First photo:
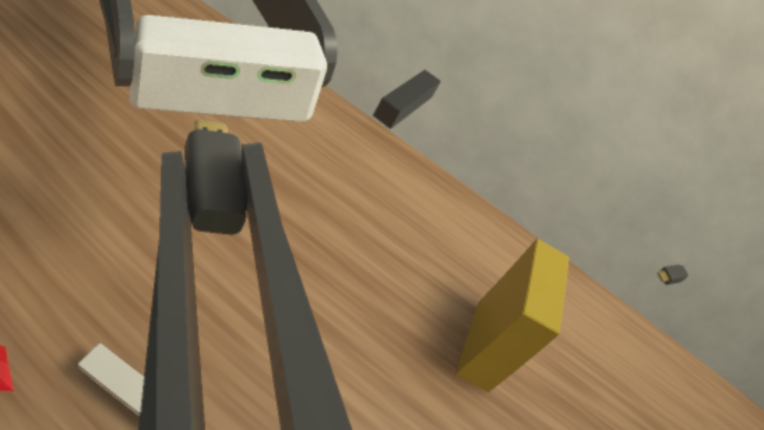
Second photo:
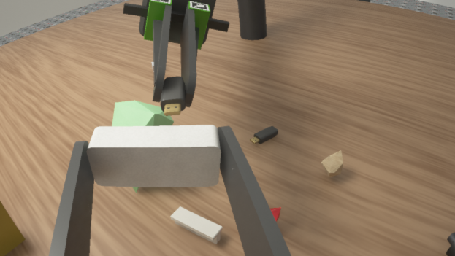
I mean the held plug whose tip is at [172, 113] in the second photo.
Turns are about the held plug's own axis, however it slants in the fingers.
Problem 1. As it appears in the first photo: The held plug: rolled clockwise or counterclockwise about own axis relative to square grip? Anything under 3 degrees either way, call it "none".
clockwise

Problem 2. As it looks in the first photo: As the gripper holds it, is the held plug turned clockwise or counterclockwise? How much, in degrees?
clockwise, 18 degrees

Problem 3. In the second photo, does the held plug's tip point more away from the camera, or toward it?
toward

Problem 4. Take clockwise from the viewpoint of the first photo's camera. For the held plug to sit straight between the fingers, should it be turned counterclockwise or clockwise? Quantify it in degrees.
counterclockwise, 18 degrees
